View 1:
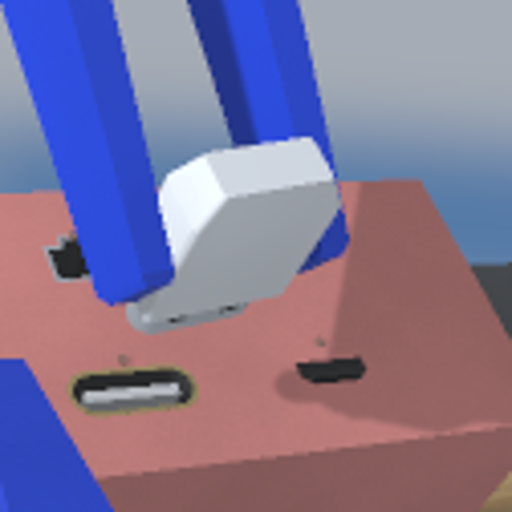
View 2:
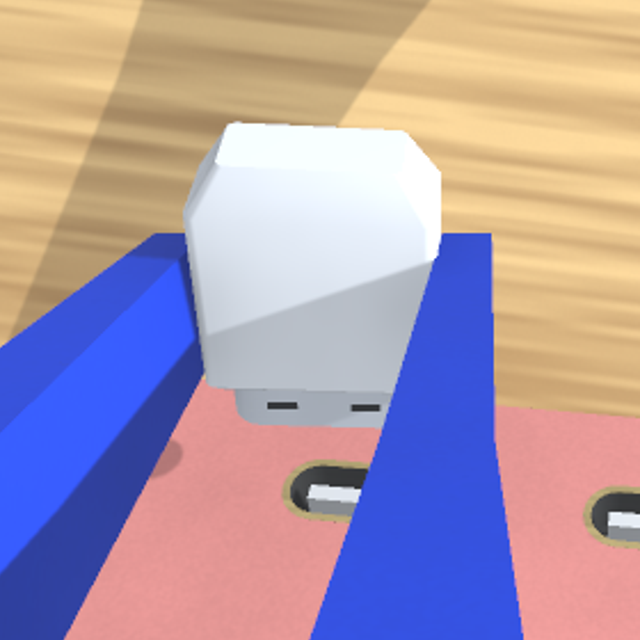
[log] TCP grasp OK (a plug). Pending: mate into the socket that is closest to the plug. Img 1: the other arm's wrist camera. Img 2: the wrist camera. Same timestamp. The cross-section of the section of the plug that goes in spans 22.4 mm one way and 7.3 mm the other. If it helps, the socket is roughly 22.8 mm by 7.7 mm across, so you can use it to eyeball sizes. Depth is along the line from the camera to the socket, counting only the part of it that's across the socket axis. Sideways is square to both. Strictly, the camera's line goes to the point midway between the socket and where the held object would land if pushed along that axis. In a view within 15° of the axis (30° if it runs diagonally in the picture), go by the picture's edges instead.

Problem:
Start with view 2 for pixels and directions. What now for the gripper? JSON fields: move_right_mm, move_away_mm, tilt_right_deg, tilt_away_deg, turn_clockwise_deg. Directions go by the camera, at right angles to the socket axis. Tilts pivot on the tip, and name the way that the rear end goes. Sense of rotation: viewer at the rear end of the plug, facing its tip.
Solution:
{"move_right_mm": 3.9, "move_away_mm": 0.3, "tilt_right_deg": -4, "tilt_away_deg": -6, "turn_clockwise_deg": 7}
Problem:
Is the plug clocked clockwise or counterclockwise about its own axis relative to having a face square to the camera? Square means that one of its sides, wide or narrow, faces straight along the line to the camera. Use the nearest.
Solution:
Clockwise
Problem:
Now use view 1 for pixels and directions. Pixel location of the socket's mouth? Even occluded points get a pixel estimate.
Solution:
(134, 390)
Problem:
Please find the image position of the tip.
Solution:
(186, 307)
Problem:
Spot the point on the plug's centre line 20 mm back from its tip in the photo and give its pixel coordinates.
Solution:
(227, 238)
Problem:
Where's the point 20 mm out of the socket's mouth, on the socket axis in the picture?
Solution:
(169, 318)
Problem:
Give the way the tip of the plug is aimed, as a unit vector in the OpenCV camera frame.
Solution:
[-0.19, 0.51, 0.84]
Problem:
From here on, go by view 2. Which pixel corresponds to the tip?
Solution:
(329, 406)
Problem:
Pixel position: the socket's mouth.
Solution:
(374, 493)
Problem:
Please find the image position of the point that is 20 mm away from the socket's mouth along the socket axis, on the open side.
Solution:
(361, 401)
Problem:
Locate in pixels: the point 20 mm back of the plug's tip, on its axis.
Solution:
(321, 282)
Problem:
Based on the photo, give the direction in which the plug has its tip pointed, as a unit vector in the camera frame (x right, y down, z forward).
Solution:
[-0.09, 0.79, 0.61]
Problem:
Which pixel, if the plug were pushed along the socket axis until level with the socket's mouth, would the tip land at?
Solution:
(345, 501)
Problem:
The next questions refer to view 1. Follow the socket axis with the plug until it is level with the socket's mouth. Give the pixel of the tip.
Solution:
(149, 381)
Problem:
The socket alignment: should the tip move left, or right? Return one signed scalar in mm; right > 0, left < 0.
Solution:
-2
